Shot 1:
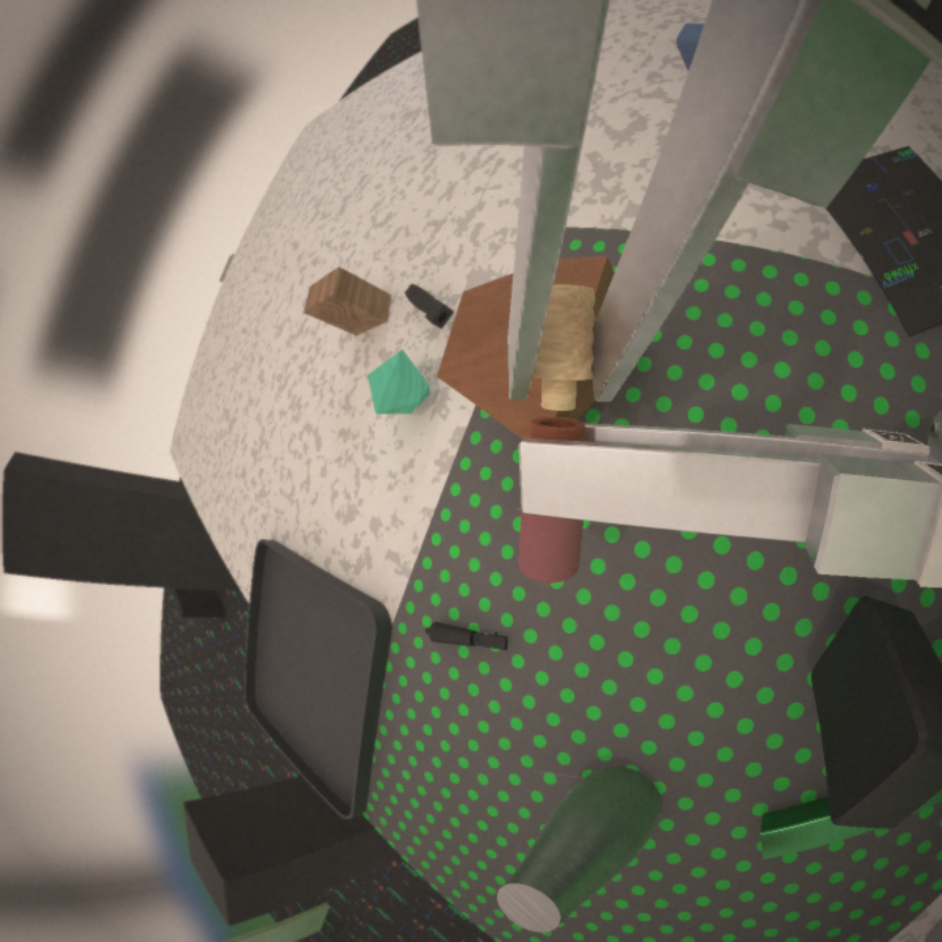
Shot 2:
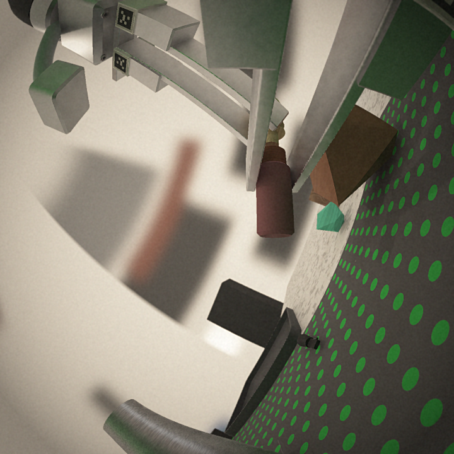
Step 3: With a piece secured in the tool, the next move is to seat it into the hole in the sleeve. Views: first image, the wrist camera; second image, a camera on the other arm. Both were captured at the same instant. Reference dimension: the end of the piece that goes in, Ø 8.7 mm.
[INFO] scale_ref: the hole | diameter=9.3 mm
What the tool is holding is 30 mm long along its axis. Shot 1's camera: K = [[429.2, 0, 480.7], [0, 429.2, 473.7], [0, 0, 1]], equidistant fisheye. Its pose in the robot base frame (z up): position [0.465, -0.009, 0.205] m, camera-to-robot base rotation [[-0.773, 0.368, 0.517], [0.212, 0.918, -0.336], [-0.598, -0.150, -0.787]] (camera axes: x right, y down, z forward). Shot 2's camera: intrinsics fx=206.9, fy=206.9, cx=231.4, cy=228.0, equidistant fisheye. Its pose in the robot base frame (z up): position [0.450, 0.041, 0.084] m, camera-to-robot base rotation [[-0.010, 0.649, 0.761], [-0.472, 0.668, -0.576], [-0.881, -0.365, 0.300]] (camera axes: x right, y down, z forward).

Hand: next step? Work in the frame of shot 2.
It's lined up and straight, so guide it straight in.
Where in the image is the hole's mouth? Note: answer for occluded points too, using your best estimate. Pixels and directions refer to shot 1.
(557, 422)
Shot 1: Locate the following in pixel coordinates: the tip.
(558, 407)
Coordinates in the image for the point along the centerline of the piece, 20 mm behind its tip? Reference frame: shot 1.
(560, 328)
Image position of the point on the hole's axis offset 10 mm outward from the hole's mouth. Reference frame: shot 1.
(559, 383)
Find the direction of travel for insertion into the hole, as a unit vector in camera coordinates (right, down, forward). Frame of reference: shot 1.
[0.00, 0.94, 0.33]
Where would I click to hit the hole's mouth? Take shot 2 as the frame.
(271, 152)
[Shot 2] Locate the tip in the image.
(270, 145)
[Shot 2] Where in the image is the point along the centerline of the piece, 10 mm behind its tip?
(269, 130)
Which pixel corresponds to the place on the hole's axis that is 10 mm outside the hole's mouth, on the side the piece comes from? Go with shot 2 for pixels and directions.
(270, 136)
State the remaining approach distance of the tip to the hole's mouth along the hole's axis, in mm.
4 mm
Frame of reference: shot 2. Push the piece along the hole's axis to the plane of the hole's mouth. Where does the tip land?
(271, 152)
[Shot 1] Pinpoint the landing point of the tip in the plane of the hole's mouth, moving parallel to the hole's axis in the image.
(557, 422)
